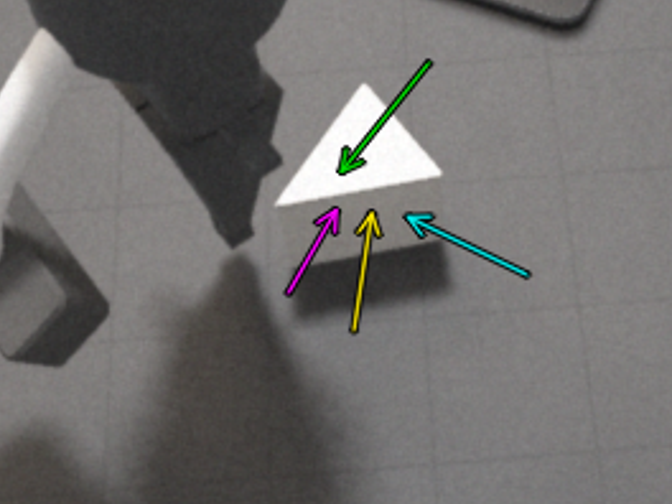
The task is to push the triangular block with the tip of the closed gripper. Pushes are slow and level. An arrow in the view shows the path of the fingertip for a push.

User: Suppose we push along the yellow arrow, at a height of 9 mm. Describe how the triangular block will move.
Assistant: It slides along with almost no turn.

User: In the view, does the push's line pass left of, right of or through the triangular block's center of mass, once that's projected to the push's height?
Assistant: Through it

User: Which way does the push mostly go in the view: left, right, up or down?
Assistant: up
